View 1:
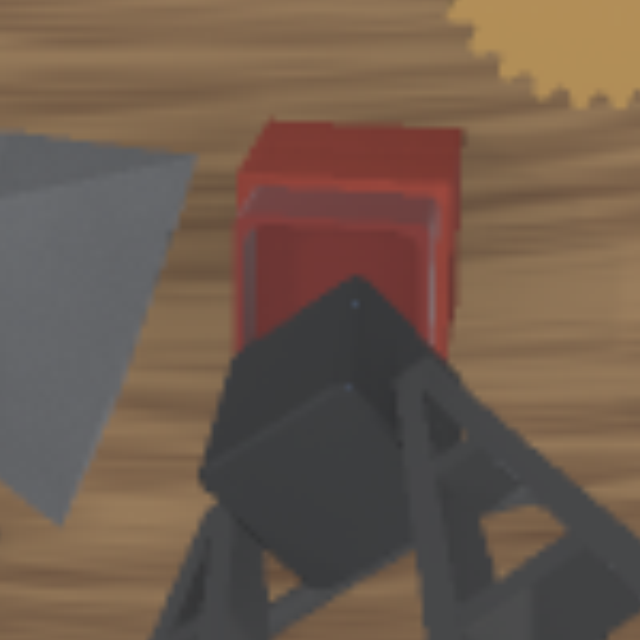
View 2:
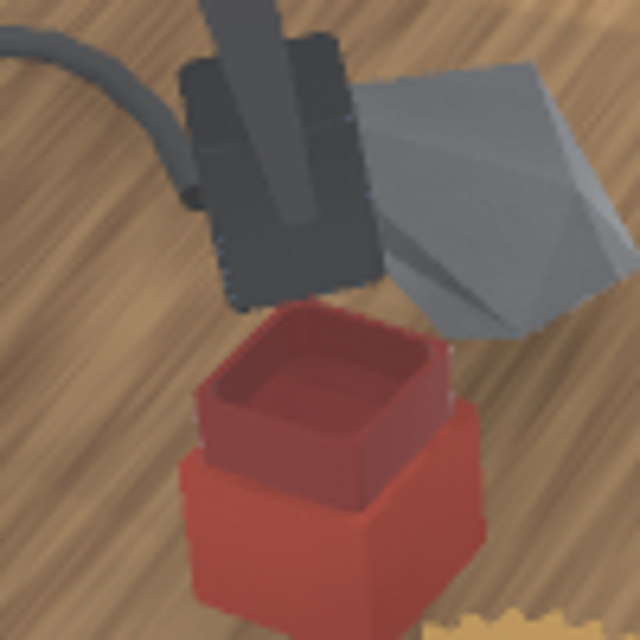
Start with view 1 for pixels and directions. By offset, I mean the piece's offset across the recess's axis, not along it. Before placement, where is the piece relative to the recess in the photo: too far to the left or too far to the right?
It's too far to the right.
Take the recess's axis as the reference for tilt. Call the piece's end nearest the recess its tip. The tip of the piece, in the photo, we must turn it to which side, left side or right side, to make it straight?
right
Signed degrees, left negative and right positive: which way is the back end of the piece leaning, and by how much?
+5°
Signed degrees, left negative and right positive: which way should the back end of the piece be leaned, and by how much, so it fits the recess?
-5°
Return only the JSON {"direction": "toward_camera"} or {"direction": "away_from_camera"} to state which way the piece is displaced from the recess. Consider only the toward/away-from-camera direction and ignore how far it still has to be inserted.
{"direction": "toward_camera"}
